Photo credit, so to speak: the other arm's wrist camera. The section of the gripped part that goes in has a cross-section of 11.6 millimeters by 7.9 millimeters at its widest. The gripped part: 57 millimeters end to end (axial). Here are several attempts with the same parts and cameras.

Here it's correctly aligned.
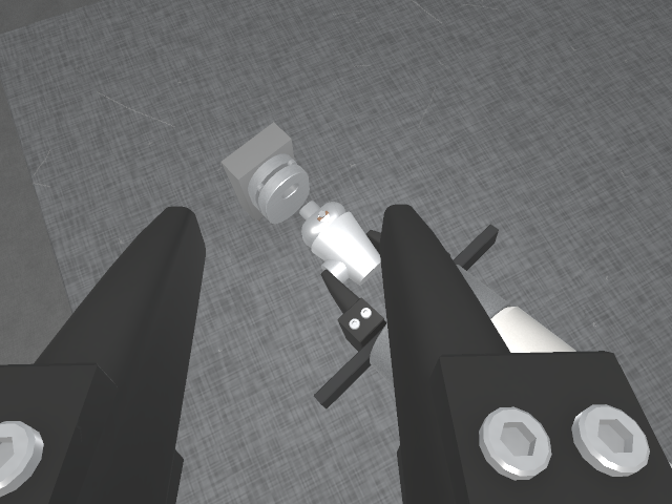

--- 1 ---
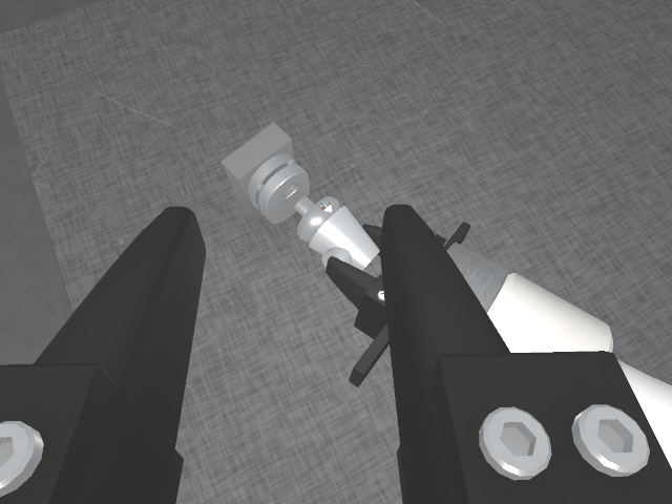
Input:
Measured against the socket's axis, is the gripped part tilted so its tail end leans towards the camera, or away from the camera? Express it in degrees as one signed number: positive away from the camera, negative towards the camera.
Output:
+7.8

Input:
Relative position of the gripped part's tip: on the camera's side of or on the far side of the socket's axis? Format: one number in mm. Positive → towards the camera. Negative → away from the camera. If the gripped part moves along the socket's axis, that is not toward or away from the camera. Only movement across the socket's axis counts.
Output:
-2

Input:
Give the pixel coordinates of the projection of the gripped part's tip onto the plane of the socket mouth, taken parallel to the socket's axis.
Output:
(290, 192)

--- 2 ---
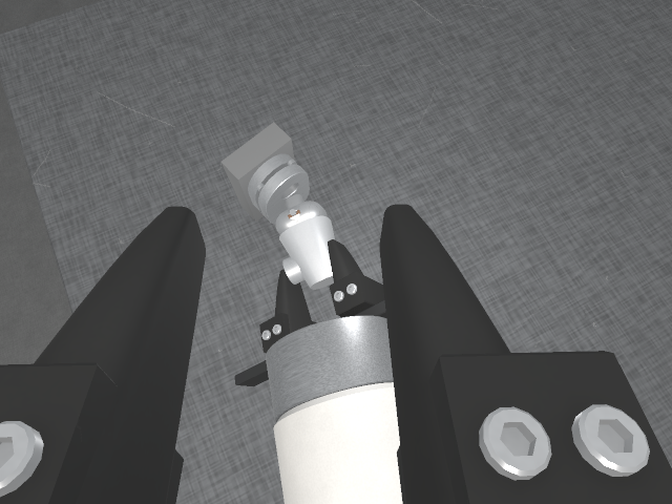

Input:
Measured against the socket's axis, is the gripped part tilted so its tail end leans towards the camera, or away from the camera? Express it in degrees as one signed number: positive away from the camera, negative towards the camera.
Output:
-5.6

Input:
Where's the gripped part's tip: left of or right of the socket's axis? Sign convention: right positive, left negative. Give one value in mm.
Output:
-2

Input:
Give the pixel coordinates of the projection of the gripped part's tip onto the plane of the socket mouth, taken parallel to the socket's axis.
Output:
(287, 193)
